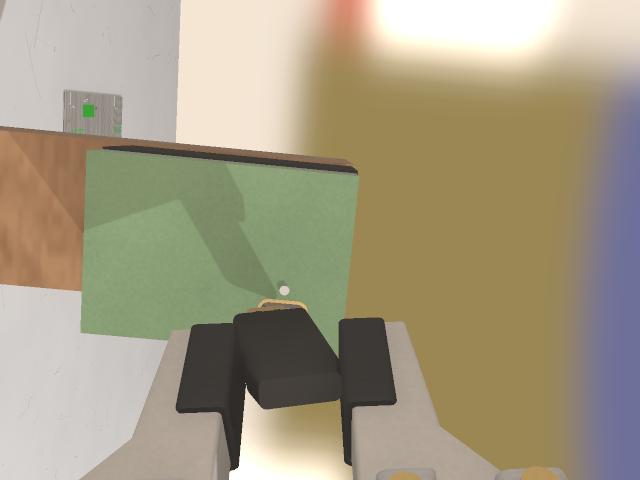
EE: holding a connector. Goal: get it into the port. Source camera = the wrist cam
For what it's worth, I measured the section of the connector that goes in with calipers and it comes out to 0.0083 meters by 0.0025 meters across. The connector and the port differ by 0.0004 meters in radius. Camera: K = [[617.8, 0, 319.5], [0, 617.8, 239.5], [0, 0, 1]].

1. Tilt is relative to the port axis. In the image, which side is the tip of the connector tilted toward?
Left
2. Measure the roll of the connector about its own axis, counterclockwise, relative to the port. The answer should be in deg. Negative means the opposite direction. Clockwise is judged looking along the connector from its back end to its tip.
7.5
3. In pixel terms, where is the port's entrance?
[282, 310]
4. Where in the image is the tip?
[265, 312]
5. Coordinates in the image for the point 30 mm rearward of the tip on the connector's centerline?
[290, 366]
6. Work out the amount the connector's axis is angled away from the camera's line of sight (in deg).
18.0 degrees
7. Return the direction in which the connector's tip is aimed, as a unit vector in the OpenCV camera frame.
[-0.21, -0.17, 0.96]
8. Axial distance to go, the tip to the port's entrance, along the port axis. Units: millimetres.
2 mm
